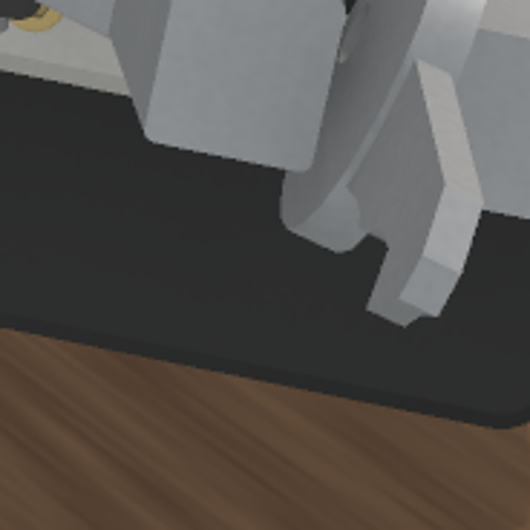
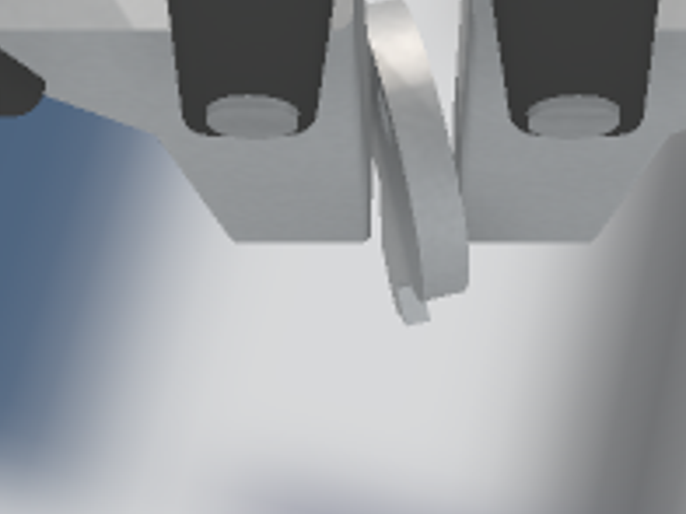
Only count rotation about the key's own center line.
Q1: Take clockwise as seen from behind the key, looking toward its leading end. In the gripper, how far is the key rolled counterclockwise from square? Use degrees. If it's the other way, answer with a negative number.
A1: 15
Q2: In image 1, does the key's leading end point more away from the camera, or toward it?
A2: toward
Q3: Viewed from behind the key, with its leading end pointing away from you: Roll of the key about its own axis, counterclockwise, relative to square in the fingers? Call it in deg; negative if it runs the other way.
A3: 15
